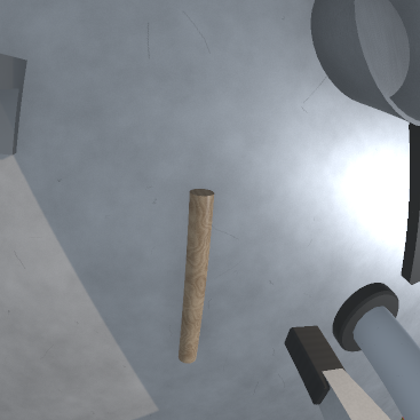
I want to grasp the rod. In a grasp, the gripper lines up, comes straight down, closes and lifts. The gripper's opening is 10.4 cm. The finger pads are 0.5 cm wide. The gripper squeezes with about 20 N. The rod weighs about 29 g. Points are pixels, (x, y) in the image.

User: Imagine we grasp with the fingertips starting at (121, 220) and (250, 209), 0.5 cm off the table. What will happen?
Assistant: It's held firmly, and lifts cleanly.
